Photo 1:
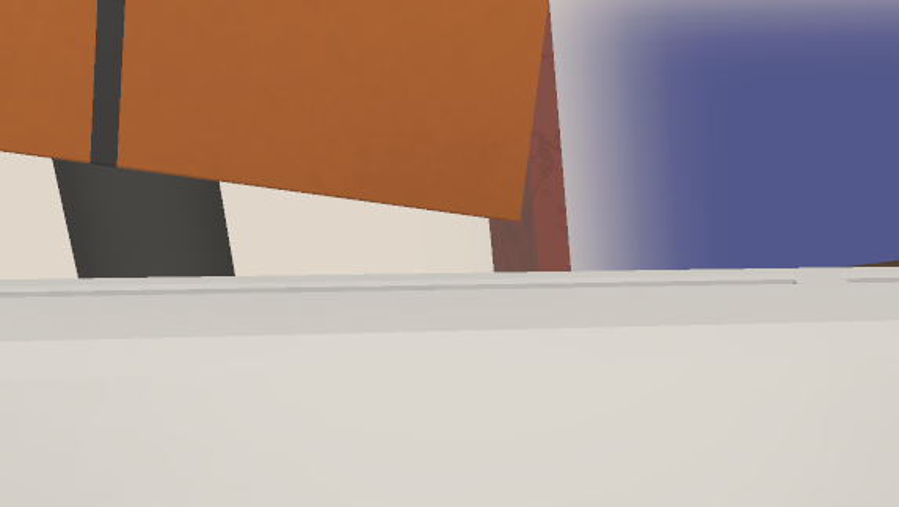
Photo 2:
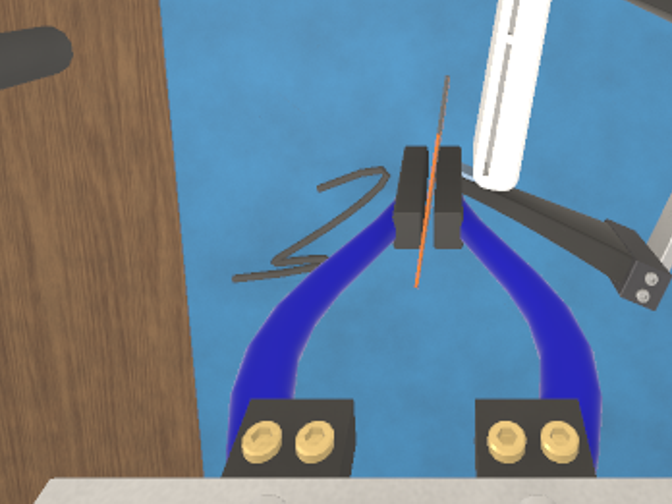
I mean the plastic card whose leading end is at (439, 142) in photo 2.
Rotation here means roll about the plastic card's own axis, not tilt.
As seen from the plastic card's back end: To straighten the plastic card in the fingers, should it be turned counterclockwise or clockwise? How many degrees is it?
8 degrees counterclockwise

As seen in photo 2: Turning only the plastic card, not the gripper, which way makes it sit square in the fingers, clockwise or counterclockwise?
Counterclockwise

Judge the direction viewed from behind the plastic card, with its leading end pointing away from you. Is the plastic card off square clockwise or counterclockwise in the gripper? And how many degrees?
8 degrees clockwise

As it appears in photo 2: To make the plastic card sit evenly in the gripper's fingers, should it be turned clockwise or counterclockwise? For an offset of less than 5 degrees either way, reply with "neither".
Counterclockwise
